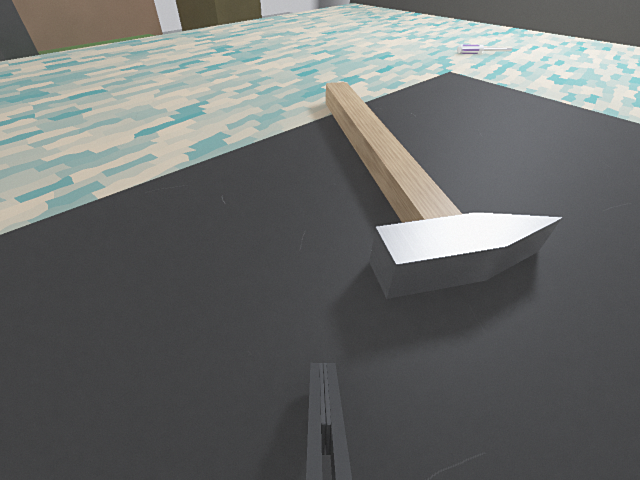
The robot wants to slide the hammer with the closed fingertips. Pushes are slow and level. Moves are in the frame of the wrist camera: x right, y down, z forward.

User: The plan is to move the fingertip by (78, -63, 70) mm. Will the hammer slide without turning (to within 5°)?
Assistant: Yes.

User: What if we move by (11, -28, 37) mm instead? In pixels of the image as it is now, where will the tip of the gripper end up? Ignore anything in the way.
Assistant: (342, 294)

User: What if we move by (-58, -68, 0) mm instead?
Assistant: (187, 215)
